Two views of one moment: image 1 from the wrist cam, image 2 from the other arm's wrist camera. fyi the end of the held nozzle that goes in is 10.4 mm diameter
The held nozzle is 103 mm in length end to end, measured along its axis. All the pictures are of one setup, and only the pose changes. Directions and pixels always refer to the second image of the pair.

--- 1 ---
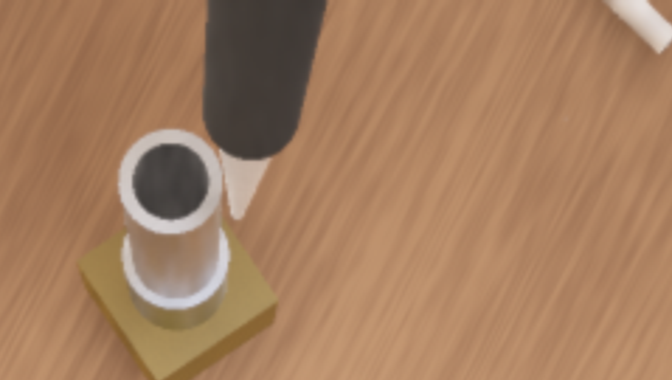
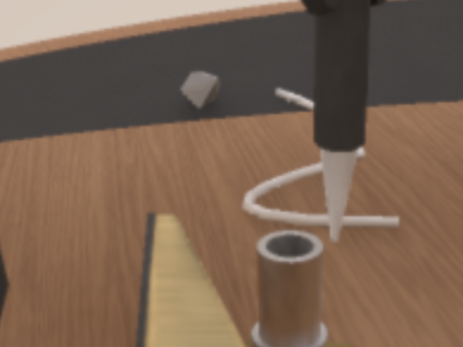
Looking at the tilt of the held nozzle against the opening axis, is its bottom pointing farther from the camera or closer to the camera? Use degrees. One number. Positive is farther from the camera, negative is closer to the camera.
-1
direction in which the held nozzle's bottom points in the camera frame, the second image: [0.03, 0.88, 0.47]
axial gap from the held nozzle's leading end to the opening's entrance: 0 mm

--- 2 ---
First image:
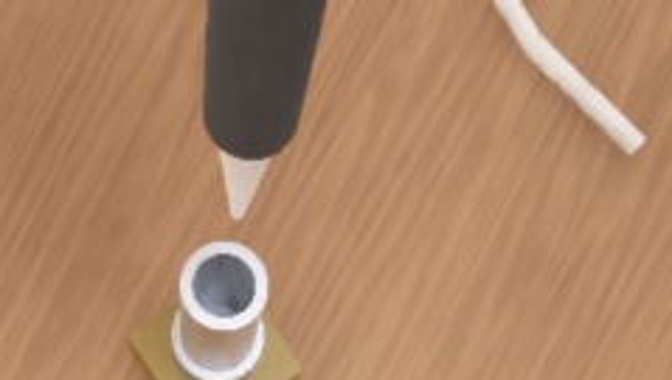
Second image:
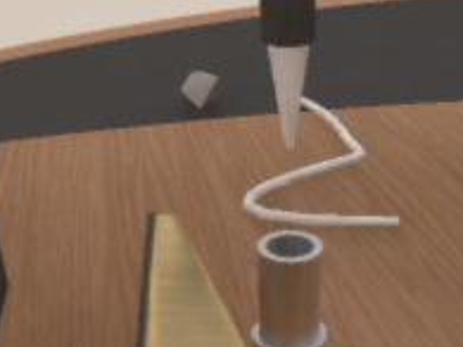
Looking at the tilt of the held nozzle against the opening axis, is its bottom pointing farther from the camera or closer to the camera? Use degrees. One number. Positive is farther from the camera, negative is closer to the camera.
0
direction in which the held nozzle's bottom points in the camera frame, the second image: [0.05, 0.87, 0.49]
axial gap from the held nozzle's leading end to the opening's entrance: 28 mm

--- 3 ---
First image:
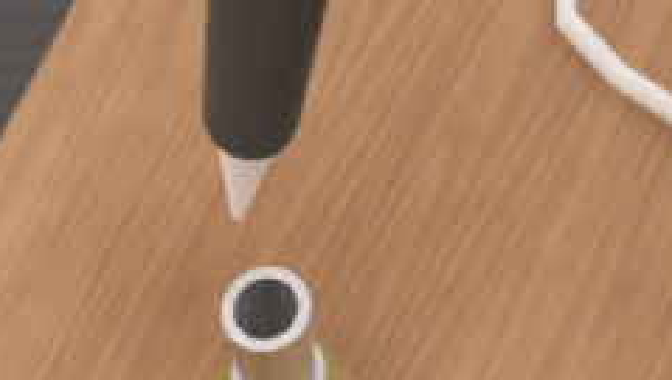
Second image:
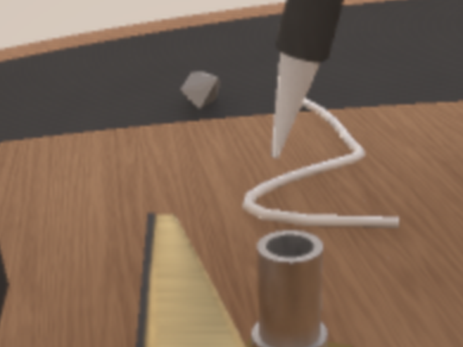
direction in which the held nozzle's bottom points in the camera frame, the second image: [-0.20, 0.85, 0.49]
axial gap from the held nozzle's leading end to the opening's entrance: 26 mm

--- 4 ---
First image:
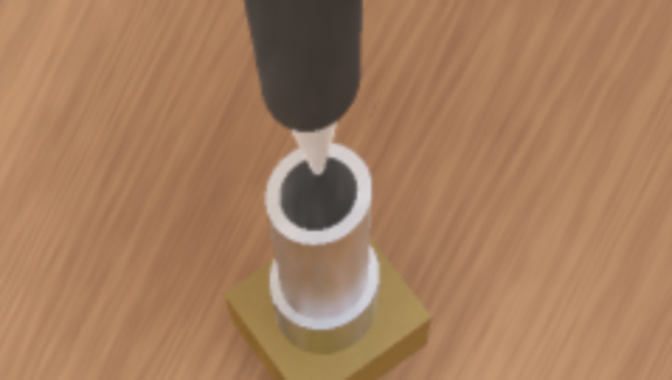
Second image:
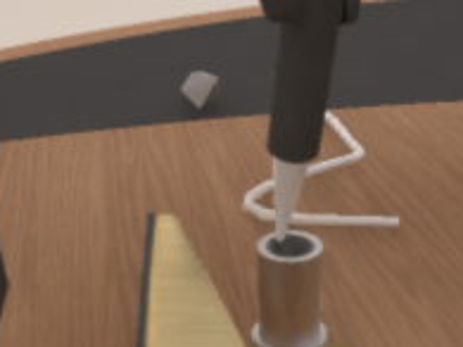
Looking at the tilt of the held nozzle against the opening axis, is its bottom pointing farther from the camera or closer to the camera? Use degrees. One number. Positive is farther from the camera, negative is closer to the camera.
8
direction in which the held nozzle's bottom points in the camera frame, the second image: [-0.06, 0.79, 0.61]
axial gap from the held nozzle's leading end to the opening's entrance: 0 mm

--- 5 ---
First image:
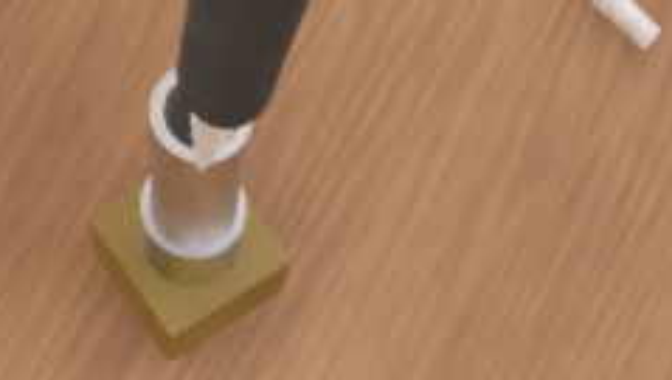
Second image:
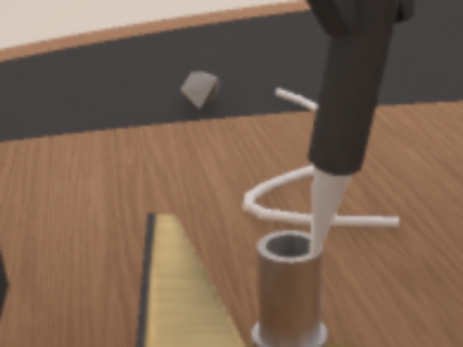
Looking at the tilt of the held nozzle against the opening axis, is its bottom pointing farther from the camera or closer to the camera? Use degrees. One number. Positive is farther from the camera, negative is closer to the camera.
6
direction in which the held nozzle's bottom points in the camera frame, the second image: [-0.11, 0.80, 0.59]
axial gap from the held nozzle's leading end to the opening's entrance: 1 mm
